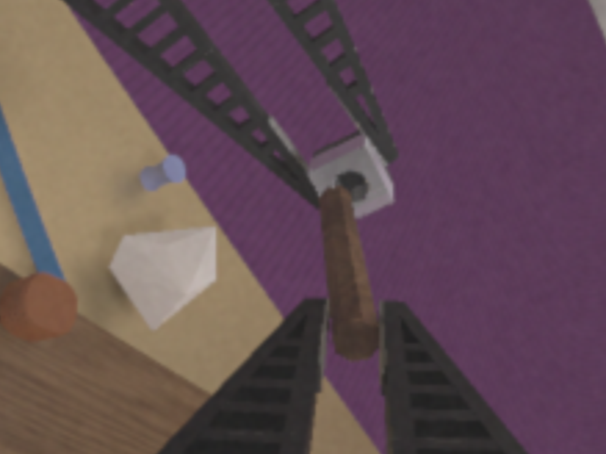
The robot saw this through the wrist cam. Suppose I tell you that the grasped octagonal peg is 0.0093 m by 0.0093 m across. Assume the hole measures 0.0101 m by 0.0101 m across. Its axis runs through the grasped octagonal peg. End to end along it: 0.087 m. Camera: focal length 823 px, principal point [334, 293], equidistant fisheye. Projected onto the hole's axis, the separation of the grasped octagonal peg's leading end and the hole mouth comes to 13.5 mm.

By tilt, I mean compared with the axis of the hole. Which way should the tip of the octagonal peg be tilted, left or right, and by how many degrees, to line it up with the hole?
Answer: Right, 6 degrees

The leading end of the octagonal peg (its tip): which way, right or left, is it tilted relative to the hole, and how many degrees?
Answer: Left, 6°

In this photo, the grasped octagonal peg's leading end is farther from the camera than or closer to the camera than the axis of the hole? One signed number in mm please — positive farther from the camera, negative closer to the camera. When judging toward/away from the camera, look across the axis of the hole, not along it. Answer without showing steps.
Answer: 1.0

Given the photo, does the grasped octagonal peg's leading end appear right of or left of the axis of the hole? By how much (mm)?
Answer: left, 3.9 mm

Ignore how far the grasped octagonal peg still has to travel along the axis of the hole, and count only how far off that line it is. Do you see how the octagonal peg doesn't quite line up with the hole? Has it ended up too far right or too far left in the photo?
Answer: It's ended up too far left.
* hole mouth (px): [350, 187]
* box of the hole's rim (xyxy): [333, 170, 367, 203]
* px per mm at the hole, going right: 3.3
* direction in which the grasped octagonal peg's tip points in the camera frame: [-0.05, -0.41, 0.91]
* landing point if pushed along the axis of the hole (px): [337, 188]
